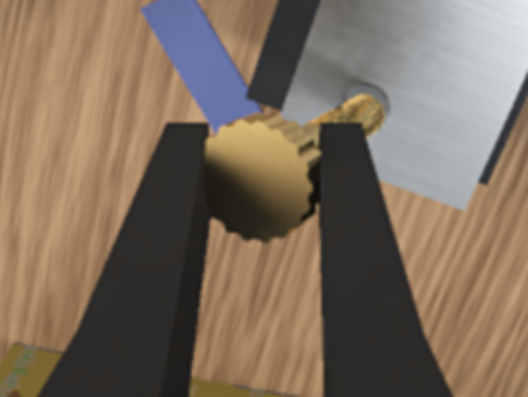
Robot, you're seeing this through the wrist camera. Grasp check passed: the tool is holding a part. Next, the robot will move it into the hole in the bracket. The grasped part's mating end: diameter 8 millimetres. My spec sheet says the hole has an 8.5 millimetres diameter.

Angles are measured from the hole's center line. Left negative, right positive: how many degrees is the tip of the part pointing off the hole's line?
17°
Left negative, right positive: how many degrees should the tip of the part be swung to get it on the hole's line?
-17°
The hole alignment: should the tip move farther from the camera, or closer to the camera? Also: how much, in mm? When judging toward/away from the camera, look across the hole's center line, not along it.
1 mm farther
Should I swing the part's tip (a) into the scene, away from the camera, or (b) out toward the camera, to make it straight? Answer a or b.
b
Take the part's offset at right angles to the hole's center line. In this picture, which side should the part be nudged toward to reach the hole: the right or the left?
It should be nudged toward the left.
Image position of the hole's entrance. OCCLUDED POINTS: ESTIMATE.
(363, 107)
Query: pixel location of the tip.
(366, 114)
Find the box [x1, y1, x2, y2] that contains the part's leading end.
[347, 94, 385, 133]
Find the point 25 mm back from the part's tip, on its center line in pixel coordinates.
(316, 143)
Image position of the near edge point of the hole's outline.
(368, 87)
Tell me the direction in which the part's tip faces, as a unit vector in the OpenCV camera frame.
[0.38, -0.23, 0.90]
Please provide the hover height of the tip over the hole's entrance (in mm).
6
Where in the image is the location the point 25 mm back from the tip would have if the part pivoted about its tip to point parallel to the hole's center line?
(354, 169)
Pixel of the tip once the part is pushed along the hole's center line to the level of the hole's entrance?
(368, 103)
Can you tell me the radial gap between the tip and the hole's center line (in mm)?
1
